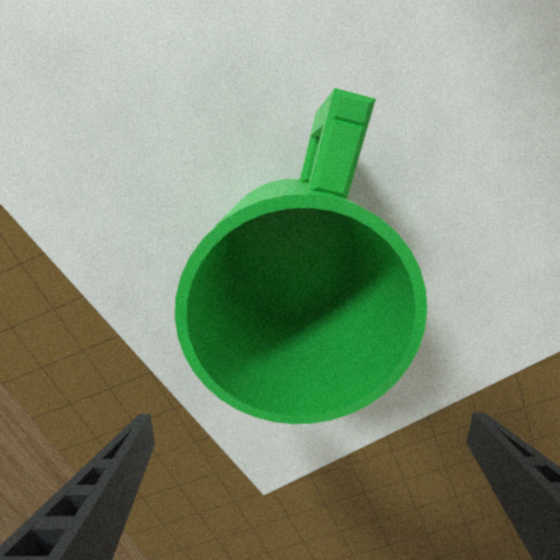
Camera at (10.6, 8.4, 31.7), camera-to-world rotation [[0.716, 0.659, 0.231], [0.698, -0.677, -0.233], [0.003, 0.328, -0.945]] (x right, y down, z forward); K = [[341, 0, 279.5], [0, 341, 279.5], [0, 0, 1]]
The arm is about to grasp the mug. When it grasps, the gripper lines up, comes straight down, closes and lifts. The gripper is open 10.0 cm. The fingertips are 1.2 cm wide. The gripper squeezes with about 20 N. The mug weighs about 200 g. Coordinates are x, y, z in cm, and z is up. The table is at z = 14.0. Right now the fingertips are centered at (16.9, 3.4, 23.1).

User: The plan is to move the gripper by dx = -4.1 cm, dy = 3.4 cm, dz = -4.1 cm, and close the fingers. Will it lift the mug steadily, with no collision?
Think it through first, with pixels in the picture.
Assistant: Open fingertips: (157, 236) and (421, 235)
Their height above the table: 5.0 cm
Way in: clear.
The fingers overlap it by 3.6 cm from their tips.
Width at the pads: 7.1 cm
Once gripped, the pads press on it about 10° from head-on.
Weight: about 200 g
Center of mass: (297, 259), 1.3 cm horizontally from the middle of where it's gripped
The pads can hold that.
Answer: Yes

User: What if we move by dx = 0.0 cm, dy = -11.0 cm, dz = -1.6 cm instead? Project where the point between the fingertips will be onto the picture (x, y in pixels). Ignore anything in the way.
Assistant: (125, 548)

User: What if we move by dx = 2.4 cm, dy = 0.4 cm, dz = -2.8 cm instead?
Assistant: (353, 405)
